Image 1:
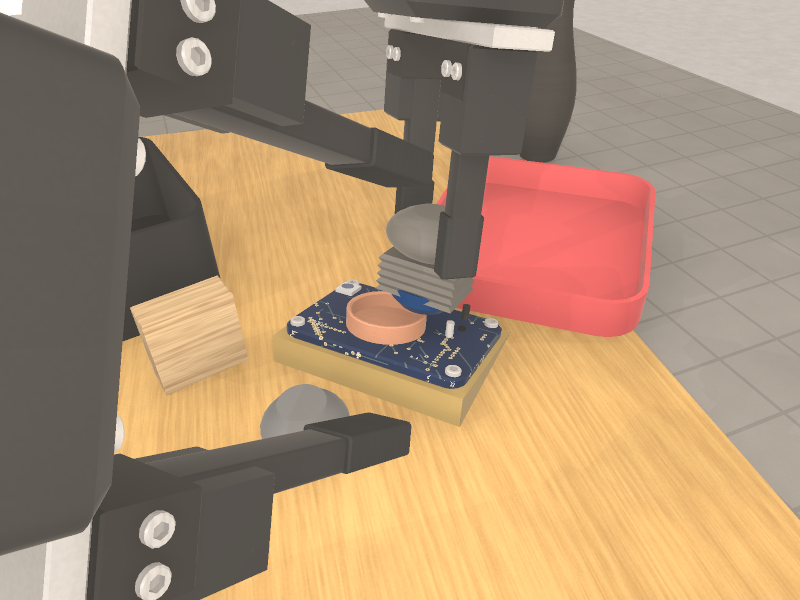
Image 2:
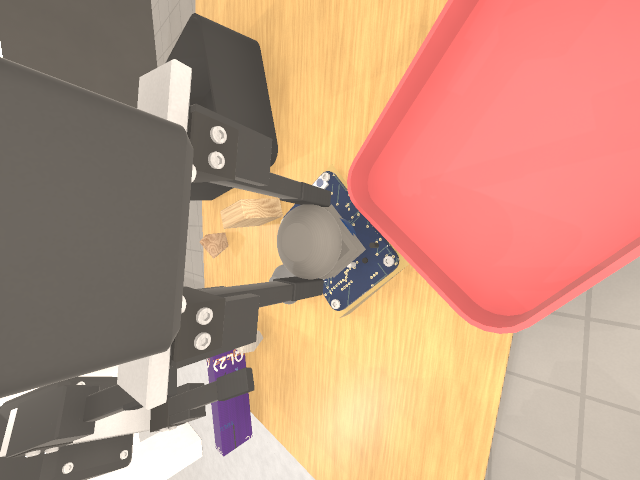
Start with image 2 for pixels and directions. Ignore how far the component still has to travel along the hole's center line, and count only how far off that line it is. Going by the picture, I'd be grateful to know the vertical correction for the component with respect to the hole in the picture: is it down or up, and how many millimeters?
Up, 1.1 mm
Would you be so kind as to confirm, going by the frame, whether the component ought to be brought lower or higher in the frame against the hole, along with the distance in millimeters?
Higher, 1.1 mm
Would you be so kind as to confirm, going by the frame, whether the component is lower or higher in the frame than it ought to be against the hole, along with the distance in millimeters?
Lower, 1.1 mm
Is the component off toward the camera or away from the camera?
toward the camera
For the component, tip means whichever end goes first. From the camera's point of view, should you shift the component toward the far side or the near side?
The far side
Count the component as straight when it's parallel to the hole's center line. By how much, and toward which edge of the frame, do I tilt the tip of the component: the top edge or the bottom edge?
3° toward the bottom edge
